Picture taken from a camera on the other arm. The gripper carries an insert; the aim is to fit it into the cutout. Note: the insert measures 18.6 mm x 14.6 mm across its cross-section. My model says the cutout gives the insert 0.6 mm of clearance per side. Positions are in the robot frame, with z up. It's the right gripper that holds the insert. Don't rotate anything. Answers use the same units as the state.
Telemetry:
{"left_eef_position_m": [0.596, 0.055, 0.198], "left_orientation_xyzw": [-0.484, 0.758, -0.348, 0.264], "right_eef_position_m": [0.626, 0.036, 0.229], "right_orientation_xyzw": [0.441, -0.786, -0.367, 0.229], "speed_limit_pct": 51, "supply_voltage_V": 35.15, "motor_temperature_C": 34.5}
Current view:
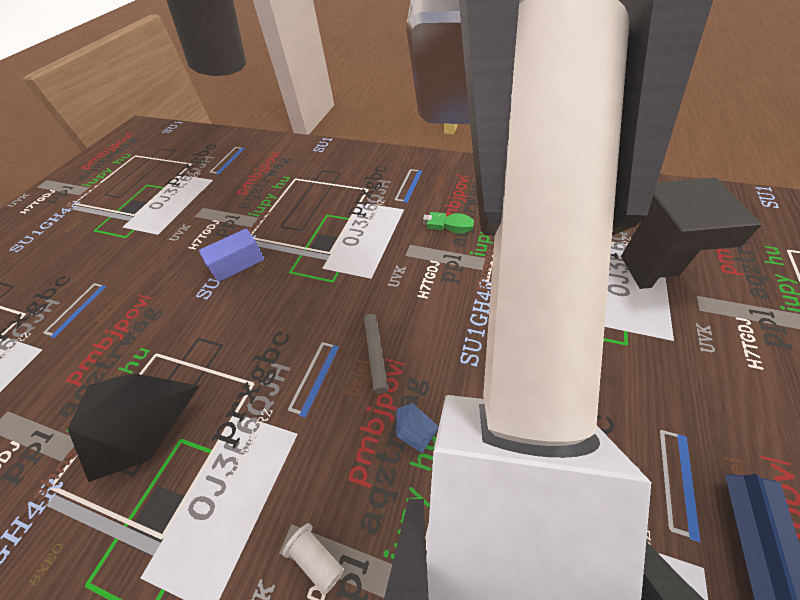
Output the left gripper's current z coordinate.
0.198 m
